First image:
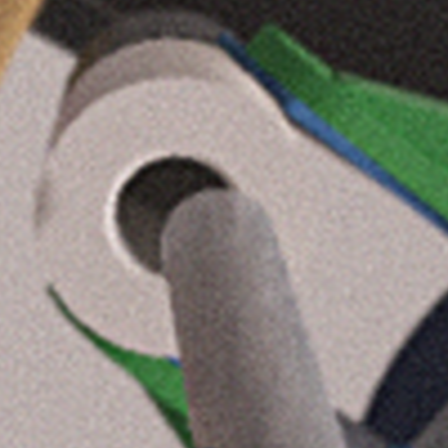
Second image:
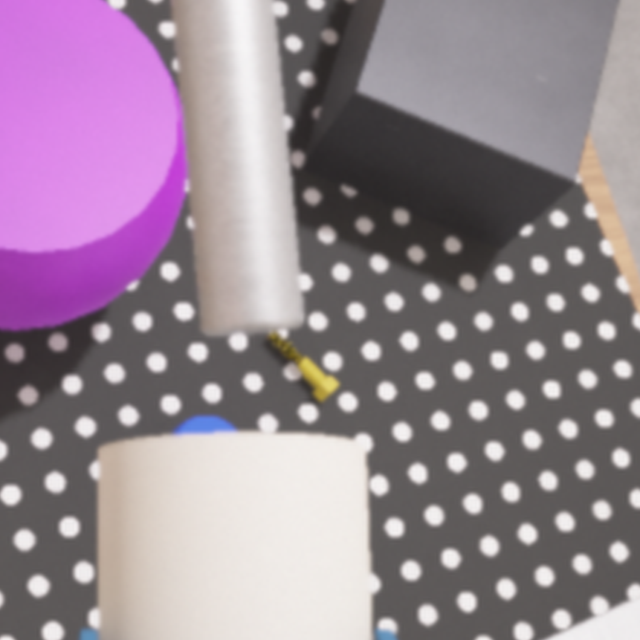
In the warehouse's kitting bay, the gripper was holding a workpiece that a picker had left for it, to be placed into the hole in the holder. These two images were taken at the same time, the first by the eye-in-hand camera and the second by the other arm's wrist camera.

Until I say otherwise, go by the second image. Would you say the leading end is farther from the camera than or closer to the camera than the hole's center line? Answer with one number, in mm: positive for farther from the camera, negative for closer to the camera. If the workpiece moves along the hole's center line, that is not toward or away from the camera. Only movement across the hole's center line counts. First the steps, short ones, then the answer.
Leading end at (253, 331), hole at (230, 450)
Gap along the axis ≈ 9.9 mm
Pushed straight in, it lands at (255, 446)
Its miss has a component of 3.0 px closer to the camera
Scale that way ≈ 1.38 px/mm
Offset = 3.0 / 1.38 = 2.2 mm
Final answer: -2.2

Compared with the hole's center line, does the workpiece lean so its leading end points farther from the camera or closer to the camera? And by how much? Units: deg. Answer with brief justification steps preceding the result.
Leading end at (253, 331)
20 mm back along its center line: (231, 99)
If it were straight, that would be at (248, 107)
The difference has a component of 11.4 px closer to the camera
At about 4.1 px/mm, that's 11.4 / 4.1 = 2.8 mm
Its tail end leans asin(2.8 / 20) = 8° that way, so its leading end points farther from the camera
Final answer: 8° farther

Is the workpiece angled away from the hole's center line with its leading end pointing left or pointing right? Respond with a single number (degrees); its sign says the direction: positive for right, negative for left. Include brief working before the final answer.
Leading end at (253, 331)
20 mm back along its center line: (231, 99)
If it were straight, that would be at (248, 107)
The difference has a component of 17.2 px left
At about 11.57 px/mm, that's 17.2 / 11.57 = 1.5 mm
Its tail end leans asin(1.5 / 20) = 4° that way, so its leading end points right
Final answer: 4

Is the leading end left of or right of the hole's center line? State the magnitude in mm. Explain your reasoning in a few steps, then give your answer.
Leading end at (253, 331), hole at (230, 450)
Gap along the axis ≈ 9.9 mm
Pushed straight in, it lands at (255, 446)
Its miss has a component of 25.3 px right
Scale that way ≈ 11.84 px/mm
Offset = 25.3 / 11.84 = 2.1 mm
Final answer: 2.1 mm right
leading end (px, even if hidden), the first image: (218, 242)
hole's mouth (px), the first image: (175, 218)
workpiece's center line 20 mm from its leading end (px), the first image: (243, 343)
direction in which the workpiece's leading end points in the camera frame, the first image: [-0.01, -0.25, 0.97]
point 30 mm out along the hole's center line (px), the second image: (224, 116)
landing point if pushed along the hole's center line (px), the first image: (213, 218)

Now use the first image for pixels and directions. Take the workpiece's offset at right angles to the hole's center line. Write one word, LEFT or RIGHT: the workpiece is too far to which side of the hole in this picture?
RIGHT

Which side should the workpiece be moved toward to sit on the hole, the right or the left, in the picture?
left

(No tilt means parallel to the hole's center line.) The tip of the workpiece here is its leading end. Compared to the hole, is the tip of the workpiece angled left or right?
Left.

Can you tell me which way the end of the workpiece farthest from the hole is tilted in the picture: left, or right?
Right
